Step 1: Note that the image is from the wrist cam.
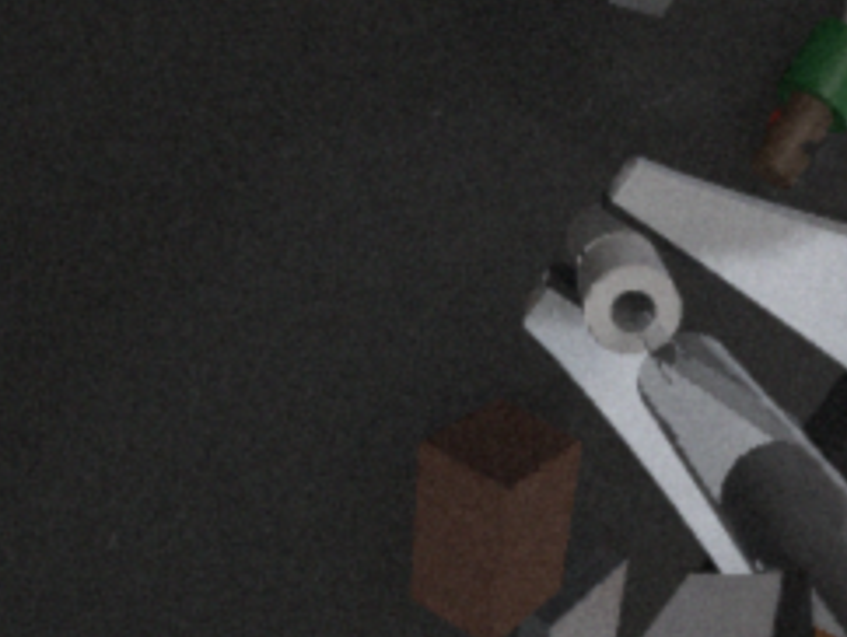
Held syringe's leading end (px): (642, 322)
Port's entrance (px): (633, 311)
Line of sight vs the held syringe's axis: 22.0°
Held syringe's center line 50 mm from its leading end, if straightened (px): (696, 466)
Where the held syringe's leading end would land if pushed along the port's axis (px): (640, 317)

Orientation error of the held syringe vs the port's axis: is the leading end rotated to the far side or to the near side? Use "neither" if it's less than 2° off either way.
Near side

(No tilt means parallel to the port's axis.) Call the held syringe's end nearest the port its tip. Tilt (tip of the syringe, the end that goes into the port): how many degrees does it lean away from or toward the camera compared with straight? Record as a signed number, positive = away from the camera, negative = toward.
-4.4°

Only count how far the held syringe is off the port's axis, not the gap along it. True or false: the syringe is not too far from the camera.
False

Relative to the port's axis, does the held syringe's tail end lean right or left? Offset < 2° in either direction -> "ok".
Right

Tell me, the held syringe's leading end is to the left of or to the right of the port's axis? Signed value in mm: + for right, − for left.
0.6
